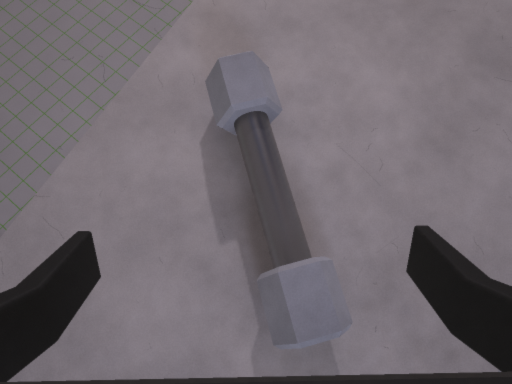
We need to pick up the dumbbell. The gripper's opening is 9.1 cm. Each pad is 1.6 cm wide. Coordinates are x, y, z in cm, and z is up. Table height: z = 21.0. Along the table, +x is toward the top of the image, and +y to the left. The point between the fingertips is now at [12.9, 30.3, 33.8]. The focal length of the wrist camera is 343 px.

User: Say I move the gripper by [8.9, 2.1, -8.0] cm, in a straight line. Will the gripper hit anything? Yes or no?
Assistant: No

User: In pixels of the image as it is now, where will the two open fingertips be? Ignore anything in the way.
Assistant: [141, 121] and [295, 119]

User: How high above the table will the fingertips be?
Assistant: 4.8 cm

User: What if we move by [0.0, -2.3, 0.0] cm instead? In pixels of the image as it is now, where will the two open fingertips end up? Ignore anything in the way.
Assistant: [174, 255] and [487, 250]

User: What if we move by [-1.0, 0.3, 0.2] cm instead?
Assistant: [78, 292] and [408, 286]

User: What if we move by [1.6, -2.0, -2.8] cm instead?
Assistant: [185, 222] and [423, 218]
